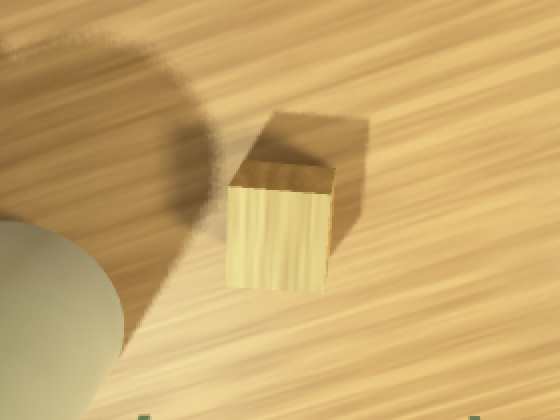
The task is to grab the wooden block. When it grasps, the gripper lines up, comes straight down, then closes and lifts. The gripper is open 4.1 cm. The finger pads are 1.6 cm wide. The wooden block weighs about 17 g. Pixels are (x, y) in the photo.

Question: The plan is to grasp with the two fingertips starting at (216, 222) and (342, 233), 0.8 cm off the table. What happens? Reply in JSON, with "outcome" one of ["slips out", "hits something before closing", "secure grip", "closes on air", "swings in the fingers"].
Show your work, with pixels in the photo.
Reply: Way in: clear.
The fingers overlap it by 2.1 cm from their tips.
Width at the pads: 2.9 cm
Once gripped, the pads press on it head-on.
Weight: about 17 g
Center of mass: (282, 225), 0.3 cm horizontally from the middle of where it's gripped
The pads can hold that.
Answer: {"outcome": "secure grip"}
